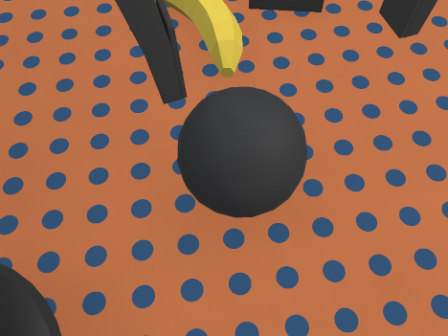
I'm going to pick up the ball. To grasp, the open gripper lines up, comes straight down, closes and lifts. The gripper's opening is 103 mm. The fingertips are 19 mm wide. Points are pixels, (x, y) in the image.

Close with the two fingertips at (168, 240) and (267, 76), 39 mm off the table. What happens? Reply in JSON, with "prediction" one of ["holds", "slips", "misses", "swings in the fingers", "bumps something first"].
{"prediction": "holds"}
